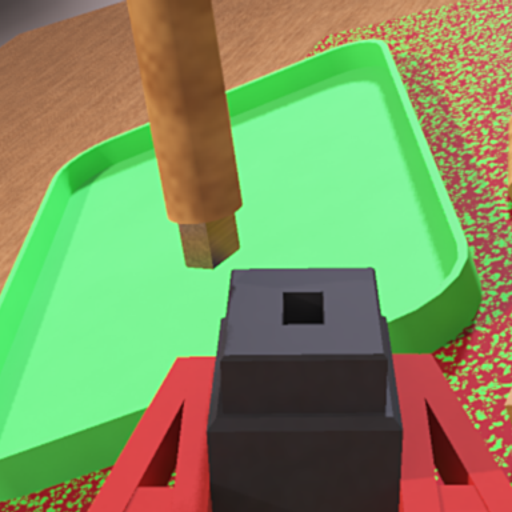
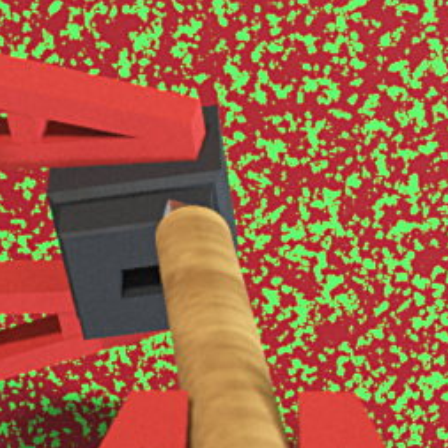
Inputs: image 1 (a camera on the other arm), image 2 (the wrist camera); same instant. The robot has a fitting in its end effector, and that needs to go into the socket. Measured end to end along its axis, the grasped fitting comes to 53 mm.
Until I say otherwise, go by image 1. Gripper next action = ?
Swing the fitting's rear end 6° to the right and 6° toward the viewer, pivoting on its tip. Twist it 26° anticlockwise, as seen from its rear end. Move the fitting 9 mm to the right and 7 mm toward the viewer. Then guide it straight in.

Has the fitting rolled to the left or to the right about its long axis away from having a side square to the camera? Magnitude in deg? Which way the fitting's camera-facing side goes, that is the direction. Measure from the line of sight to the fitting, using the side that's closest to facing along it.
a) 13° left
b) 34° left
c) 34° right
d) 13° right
b

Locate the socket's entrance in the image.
[303, 307]

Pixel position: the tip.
[213, 258]

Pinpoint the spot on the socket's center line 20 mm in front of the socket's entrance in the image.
[301, 106]

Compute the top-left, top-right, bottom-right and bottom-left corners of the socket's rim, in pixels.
[282, 292], [323, 291], [324, 324], [282, 325]

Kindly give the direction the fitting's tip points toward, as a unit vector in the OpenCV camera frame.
[0.13, 0.90, 0.42]

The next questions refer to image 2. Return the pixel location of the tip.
[188, 217]

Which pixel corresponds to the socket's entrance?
[145, 281]

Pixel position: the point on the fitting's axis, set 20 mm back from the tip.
[207, 305]

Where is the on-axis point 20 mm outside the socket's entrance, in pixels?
[142, 392]

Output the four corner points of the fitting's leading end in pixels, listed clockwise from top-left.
[168, 198], [217, 210], [208, 236], [159, 225]

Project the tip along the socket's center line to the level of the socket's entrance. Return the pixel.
[188, 207]

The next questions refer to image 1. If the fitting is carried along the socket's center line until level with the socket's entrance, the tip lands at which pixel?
[214, 277]
